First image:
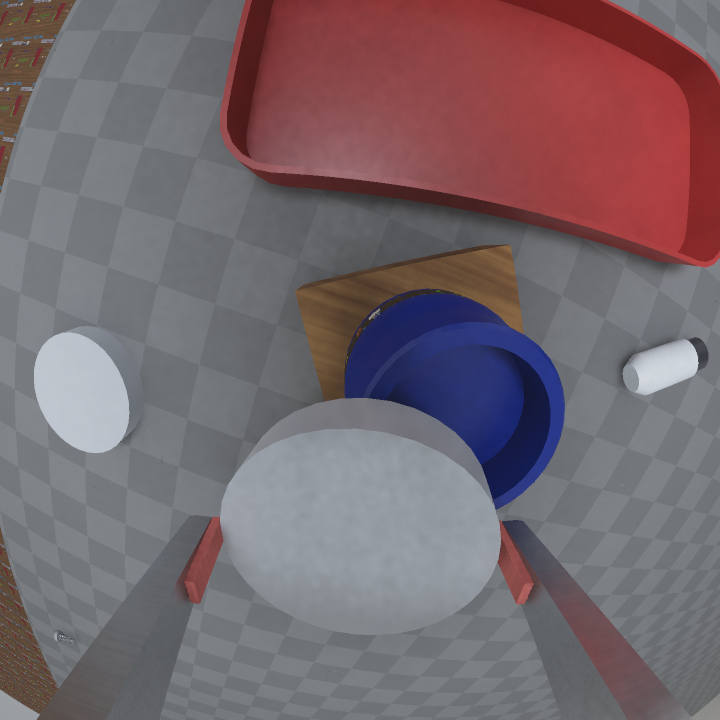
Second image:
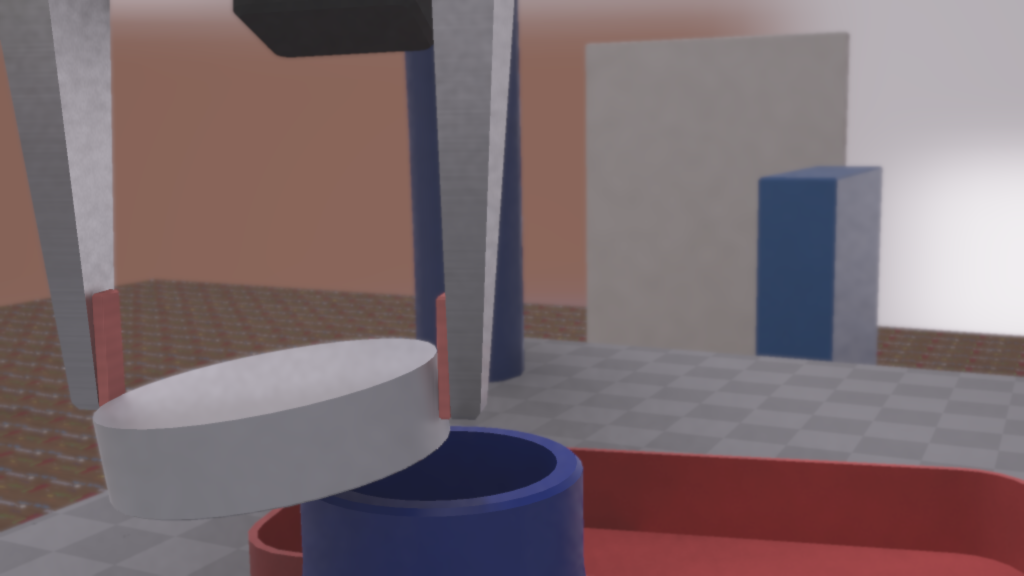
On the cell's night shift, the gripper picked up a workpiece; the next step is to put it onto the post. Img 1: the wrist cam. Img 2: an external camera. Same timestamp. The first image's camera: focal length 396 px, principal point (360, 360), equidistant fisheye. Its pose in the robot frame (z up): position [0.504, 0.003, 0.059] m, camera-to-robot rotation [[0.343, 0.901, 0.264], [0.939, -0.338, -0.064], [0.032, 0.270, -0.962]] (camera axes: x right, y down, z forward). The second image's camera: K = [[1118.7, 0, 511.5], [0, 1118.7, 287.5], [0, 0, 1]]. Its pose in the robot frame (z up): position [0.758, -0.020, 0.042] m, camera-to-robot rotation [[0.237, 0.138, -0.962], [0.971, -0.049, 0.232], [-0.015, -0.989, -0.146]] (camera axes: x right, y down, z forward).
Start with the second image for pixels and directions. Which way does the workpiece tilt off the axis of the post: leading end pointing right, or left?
right
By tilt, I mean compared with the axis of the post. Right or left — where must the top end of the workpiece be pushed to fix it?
It must be pushed to the right.
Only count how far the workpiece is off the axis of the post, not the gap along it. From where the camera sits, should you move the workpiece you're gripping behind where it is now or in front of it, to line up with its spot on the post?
Behind
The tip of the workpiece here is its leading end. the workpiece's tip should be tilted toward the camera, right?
no
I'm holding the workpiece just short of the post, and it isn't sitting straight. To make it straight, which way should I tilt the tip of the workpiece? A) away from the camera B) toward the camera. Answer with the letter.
A
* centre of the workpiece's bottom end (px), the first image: (363, 513)
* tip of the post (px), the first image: (468, 435)
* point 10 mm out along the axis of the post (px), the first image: (480, 455)
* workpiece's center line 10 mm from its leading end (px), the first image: (358, 540)
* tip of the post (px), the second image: (441, 462)
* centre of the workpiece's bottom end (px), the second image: (285, 458)
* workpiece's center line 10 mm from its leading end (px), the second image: (274, 404)
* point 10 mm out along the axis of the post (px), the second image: (440, 411)
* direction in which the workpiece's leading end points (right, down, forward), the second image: [0.16, 0.98, 0.13]
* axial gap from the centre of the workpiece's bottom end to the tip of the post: 5.6 mm
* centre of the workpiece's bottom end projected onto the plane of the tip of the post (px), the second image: (286, 488)
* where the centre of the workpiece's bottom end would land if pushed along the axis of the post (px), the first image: (362, 499)
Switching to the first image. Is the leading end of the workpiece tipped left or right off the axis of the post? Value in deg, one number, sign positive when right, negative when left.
8
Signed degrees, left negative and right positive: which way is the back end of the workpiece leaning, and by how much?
-8°
